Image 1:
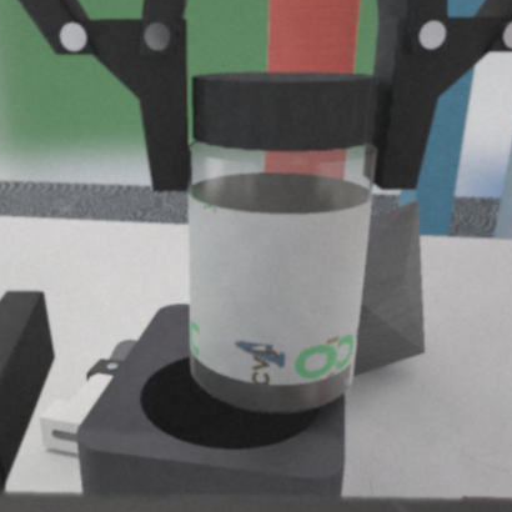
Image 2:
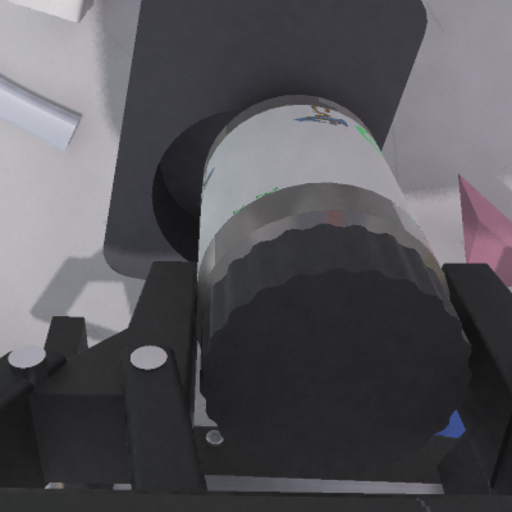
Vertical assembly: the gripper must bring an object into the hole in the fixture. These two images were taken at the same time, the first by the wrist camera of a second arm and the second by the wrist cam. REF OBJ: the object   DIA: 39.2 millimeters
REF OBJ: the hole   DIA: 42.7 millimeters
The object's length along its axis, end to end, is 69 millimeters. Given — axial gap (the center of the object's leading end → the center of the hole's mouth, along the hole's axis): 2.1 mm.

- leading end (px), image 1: (270, 373)
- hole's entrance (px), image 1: (230, 394)
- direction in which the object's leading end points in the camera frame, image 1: [0.01, 0.92, 0.39]
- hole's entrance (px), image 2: (244, 199)
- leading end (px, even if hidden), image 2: (291, 178)
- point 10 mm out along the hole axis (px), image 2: (245, 219)
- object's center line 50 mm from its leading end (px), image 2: (317, 306)
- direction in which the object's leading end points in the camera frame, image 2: [0.03, -0.52, 0.85]
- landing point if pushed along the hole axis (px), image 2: (290, 174)
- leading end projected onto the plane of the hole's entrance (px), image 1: (270, 380)

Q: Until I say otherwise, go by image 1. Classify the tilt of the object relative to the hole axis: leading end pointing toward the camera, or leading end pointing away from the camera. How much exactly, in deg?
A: 0°

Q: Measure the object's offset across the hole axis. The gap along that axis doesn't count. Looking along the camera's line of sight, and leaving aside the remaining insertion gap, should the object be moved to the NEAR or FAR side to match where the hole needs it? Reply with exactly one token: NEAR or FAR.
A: NEAR

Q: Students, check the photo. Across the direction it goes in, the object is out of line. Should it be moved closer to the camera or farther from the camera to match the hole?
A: Closer

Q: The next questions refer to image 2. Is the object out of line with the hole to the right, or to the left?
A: right
